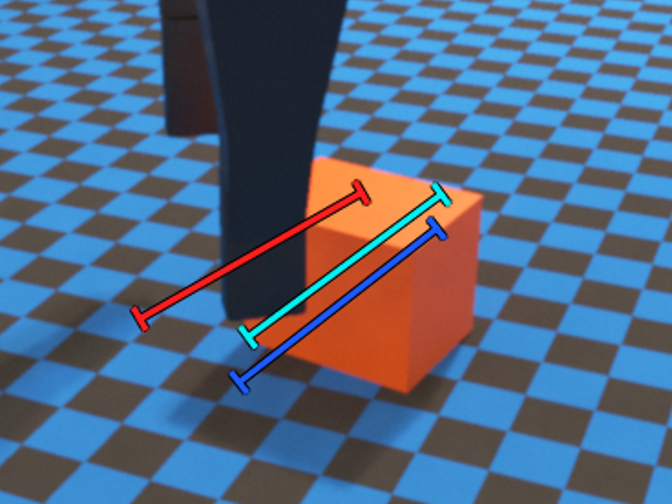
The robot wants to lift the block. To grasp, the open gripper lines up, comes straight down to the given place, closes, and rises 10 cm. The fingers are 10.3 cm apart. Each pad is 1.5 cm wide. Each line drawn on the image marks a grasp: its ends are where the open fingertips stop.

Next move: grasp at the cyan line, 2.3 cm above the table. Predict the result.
It's held firmly, and lifts cleanly.
